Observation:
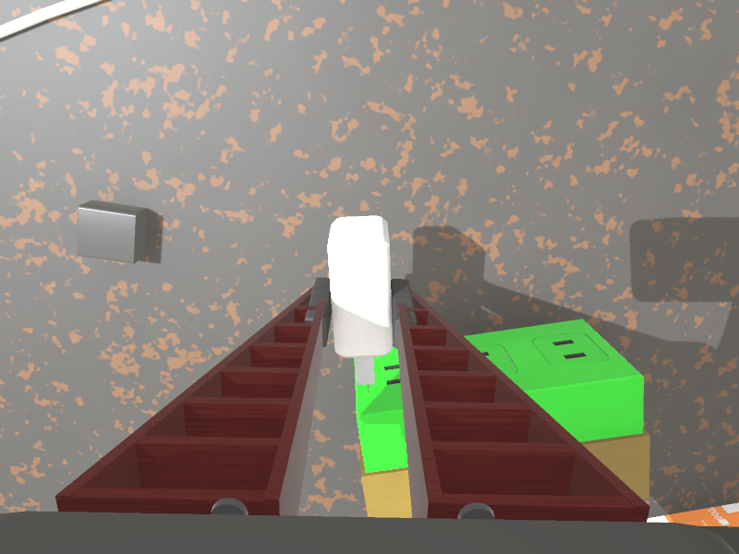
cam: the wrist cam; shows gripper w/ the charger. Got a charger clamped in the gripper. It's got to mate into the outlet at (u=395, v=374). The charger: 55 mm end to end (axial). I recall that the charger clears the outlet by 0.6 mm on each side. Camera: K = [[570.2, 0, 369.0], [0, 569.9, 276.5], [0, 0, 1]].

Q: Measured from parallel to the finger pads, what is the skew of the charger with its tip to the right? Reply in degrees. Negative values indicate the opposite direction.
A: 4
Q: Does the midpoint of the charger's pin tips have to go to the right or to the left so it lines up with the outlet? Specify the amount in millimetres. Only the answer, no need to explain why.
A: 11.3 mm right
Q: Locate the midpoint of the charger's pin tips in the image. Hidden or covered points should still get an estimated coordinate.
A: (365, 374)
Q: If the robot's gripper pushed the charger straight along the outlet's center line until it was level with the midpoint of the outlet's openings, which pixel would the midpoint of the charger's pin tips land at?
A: (372, 414)
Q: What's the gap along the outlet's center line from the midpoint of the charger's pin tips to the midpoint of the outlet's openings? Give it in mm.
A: 16.7 mm
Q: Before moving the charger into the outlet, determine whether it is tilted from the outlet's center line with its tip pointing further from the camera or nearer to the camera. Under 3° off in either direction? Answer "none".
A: further
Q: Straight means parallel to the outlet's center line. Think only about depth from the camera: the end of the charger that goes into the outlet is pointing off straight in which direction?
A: Away from the camera
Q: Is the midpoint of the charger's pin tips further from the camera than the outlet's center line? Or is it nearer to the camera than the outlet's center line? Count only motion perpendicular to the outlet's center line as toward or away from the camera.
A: nearer
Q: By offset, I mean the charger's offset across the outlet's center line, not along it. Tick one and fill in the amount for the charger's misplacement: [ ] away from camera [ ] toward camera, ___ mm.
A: Toward camera, 28.2 mm
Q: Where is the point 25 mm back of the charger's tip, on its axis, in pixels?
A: (362, 311)
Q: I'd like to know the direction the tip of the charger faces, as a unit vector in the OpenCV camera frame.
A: [0.04, 0.92, 0.40]
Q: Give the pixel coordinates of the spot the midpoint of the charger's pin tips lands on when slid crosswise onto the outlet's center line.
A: (390, 337)
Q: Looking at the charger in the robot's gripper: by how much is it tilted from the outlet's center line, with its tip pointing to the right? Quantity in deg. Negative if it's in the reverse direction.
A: -5
